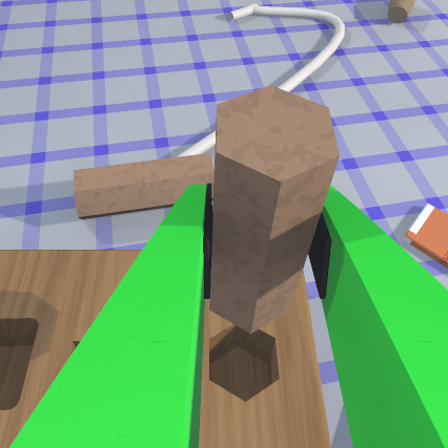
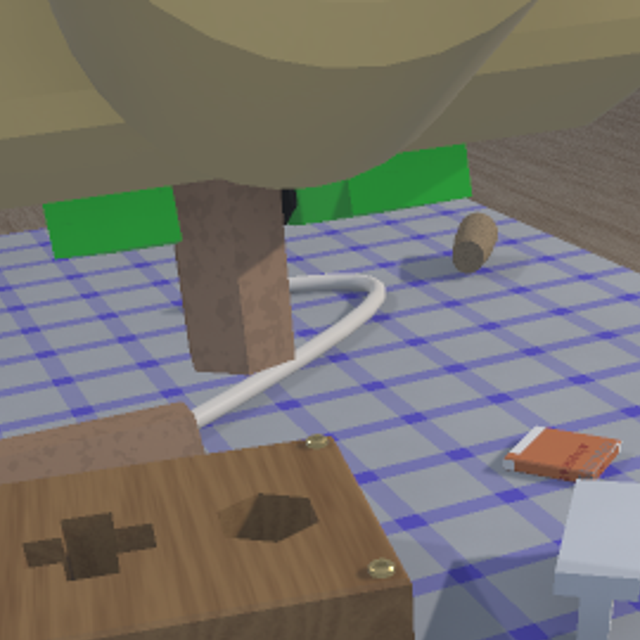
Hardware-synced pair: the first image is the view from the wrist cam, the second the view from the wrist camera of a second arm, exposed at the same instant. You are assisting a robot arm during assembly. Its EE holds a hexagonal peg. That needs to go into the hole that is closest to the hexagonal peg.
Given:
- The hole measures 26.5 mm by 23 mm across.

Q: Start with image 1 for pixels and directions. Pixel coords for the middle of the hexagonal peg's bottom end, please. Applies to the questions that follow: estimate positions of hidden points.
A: [248, 288]
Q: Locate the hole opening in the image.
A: [243, 358]
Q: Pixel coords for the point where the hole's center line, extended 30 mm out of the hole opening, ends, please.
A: [250, 321]
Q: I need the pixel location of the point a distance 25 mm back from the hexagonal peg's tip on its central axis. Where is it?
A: [256, 242]
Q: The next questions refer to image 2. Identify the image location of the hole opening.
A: [267, 516]
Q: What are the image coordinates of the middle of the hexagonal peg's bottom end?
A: [241, 355]
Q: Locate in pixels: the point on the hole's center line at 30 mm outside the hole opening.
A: [253, 397]
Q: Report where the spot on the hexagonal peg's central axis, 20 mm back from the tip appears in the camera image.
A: [230, 263]
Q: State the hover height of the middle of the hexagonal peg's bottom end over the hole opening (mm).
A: 38
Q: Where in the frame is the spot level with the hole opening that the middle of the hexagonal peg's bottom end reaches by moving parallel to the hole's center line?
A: [260, 505]
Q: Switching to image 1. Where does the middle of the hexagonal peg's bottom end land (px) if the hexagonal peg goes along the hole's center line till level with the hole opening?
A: [240, 339]
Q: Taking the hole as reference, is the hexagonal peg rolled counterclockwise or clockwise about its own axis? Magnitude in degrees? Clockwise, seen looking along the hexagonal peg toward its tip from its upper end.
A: 1° clockwise
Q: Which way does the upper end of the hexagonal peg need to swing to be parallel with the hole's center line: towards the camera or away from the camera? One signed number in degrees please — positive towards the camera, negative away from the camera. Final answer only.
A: 0
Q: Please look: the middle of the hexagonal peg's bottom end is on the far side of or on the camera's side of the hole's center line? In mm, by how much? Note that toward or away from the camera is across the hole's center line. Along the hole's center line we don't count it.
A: 6 mm to the far side
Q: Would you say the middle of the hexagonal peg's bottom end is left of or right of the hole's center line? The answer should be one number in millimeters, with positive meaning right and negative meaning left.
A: -2
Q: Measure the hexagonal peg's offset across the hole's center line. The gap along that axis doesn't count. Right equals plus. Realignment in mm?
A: 2 mm
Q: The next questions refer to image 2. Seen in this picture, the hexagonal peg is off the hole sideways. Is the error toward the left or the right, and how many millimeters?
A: Toward the left, 1 mm
